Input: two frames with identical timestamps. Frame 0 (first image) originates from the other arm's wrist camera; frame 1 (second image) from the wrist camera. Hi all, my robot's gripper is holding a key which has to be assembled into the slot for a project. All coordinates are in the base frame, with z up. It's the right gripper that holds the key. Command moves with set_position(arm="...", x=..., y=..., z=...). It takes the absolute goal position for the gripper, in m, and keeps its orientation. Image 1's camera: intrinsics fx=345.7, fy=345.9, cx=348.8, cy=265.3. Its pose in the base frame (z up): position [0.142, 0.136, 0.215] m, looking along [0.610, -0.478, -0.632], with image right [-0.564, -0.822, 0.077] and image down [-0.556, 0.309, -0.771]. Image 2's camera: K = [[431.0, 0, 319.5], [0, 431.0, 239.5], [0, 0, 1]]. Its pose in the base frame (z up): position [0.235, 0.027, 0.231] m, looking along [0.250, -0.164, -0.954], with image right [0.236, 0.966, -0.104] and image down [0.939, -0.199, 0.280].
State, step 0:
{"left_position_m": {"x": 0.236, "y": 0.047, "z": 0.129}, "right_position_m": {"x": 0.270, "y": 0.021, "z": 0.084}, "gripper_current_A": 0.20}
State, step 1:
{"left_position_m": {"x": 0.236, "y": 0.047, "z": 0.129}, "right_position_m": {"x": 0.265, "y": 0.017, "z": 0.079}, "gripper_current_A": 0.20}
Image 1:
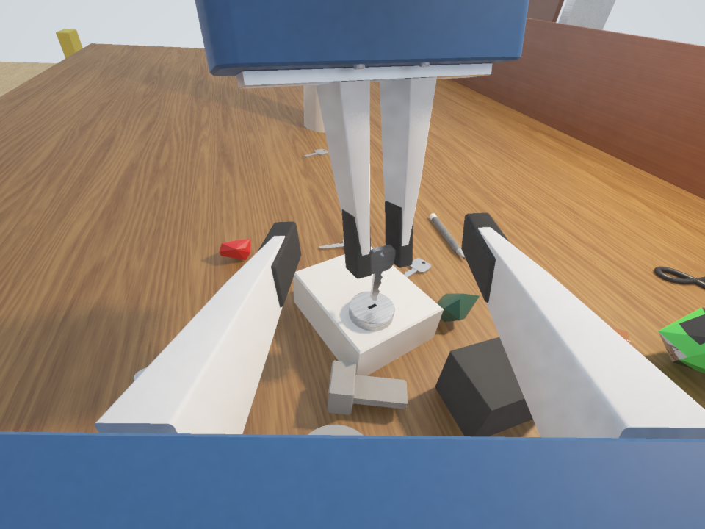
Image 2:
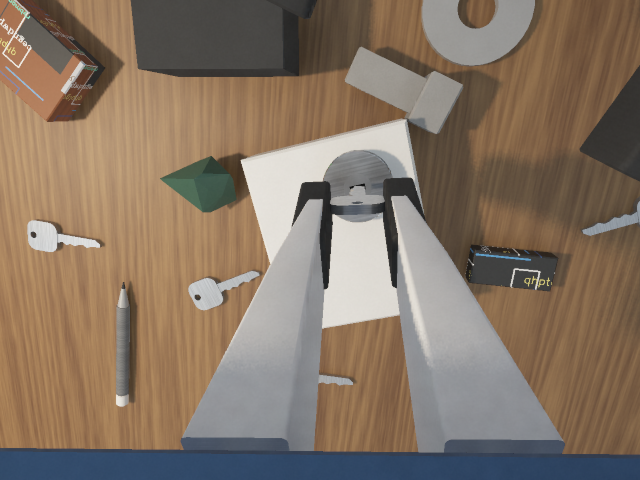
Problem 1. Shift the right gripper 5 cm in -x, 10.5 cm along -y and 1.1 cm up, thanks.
set_position(arm="right", x=0.215, y=-0.088, z=0.090)
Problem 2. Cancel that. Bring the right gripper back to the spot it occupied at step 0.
set_position(arm="right", x=0.270, y=0.021, z=0.084)
